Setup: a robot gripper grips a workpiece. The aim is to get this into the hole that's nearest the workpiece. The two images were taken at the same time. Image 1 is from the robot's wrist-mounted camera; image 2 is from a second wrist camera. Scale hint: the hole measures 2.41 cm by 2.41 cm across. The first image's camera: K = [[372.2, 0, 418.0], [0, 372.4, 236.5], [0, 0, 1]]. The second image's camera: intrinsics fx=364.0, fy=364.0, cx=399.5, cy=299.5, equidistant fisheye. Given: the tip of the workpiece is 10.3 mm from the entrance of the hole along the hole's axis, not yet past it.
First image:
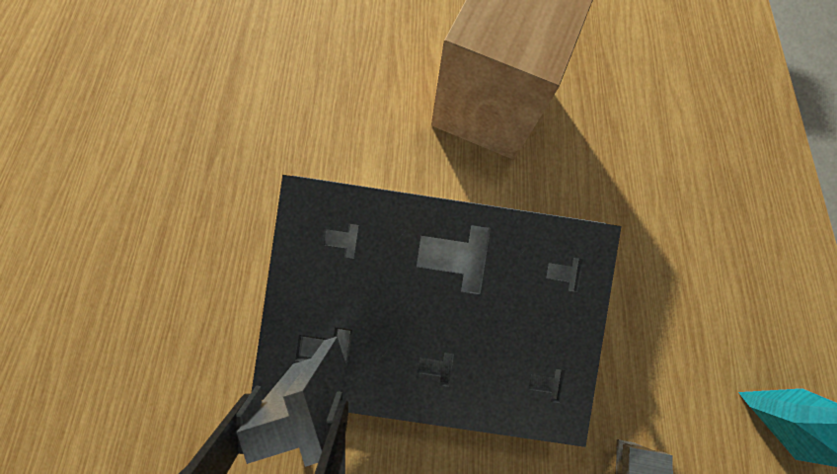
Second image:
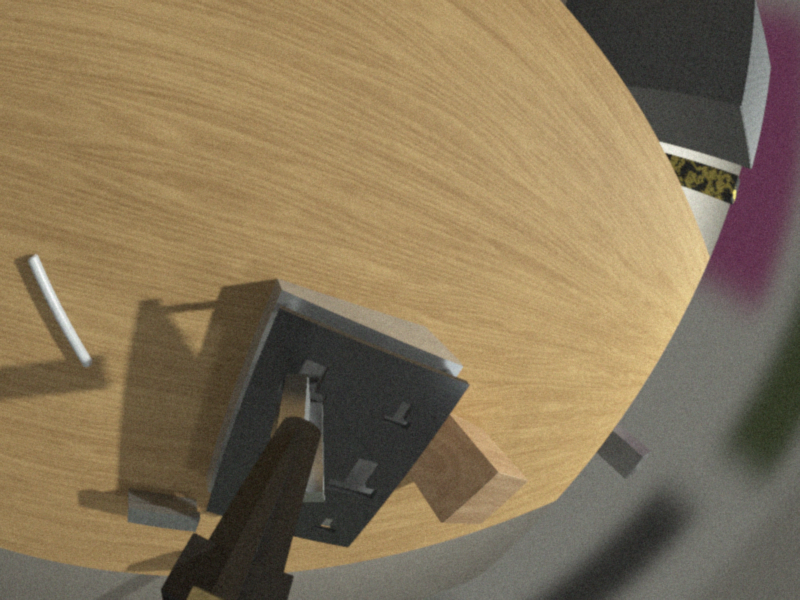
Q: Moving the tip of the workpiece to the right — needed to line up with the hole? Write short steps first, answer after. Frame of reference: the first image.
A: Tip at [320, 367], hole at [322, 351]
Gap along the axis ≈ 10.3 mm
Pushed straight in, it lands at [325, 359]
Its miss has a component of 2.9 px to the right
Scale that way ≈ 2.0 px/mm
Offset = 2.9 / 2.0 = 1.4 mm
Final answer: No

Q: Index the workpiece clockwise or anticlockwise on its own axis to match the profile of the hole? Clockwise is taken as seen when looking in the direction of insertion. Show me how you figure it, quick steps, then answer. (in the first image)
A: Across its tip, its midline runs from [313, 343] to [327, 390]
Matched to the hole, that would run from [324, 342] to [317, 391]
So it's rolled about 25° anticlockwise
Final answer: Clockwise

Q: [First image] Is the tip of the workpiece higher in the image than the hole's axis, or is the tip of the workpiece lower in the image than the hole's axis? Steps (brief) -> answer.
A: Tip at [320, 367], hole at [322, 351]
Gap along the axis ≈ 10.3 mm
Pushed straight in, it lands at [325, 359]
Its miss has a component of 8.2 px toward the bottom of the picture
Scale that way ≈ 1.98 px/mm
Offset = 8.2 / 1.98 = 4.1 mm
Final answer: Lower

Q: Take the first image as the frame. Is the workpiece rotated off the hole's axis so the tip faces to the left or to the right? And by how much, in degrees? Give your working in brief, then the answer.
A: Tip at [320, 367]
50 mm back along its center line: [286, 422]
If it were straight, that would be at [283, 421]
The difference has a component of 3.7 px to the right
At about 2.96 px/mm, that's 3.7 / 2.96 = 1.2 mm
Its tail end leans asin(1.2 / 50) = 1° that way, so its tip points to the left
Final answer: Left, 1 deg
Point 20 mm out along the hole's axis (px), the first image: [311, 366]
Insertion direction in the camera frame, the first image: [-0.01, -0.02, 1.00]
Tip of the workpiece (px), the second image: [298, 393]
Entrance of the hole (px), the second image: [308, 382]
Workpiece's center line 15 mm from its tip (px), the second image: [296, 412]
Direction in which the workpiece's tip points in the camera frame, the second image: [-0.17, -0.35, 0.92]
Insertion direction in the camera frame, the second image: [-0.19, -0.33, 0.92]
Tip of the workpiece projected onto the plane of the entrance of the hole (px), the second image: [299, 382]
